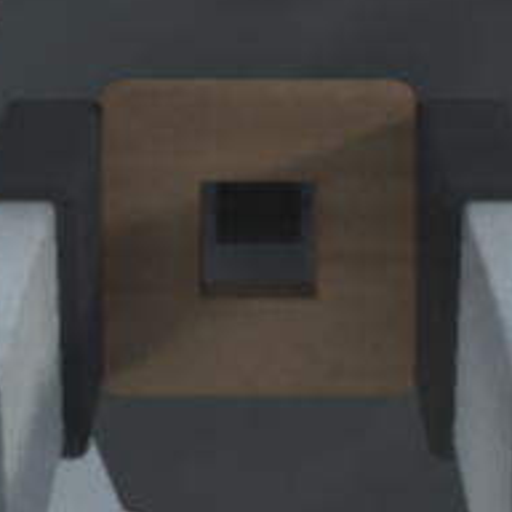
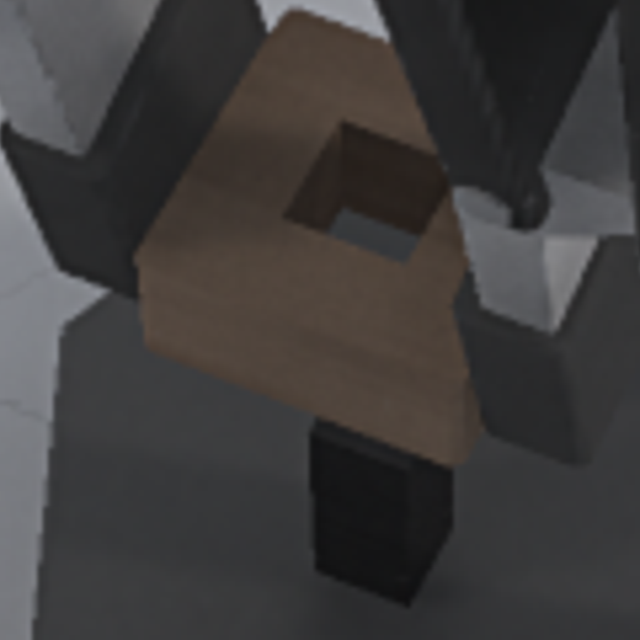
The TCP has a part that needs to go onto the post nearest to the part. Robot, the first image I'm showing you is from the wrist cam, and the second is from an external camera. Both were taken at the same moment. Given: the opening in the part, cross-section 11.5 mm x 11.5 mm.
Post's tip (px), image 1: [258, 201]
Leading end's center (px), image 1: [258, 226]
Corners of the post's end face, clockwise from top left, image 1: [215, 159], [301, 159], [300, 244], [215, 244]
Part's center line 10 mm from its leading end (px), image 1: [258, 237]
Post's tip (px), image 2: [380, 410]
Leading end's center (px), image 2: [374, 279]
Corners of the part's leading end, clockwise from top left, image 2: [291, 94], [605, 211], [460, 473], [138, 349]
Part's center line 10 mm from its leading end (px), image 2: [372, 207]
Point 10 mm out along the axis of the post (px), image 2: [379, 344]
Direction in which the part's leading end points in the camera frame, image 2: [-0.01, 0.46, 0.89]
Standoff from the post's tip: 20 mm
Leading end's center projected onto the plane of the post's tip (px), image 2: [377, 416]
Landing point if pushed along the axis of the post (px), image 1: [258, 207]
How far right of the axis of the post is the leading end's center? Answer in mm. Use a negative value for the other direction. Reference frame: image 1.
0
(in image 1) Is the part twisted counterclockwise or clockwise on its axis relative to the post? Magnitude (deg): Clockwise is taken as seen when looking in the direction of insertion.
0 degrees
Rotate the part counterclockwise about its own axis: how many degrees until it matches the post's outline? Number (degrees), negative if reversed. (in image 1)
0
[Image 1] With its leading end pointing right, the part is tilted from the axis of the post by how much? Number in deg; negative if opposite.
0
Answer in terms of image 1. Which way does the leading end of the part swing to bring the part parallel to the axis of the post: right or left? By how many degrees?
0 degrees
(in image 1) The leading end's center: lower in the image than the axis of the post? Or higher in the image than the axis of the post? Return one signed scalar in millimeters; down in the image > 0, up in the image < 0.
1
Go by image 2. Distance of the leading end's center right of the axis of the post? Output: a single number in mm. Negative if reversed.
0
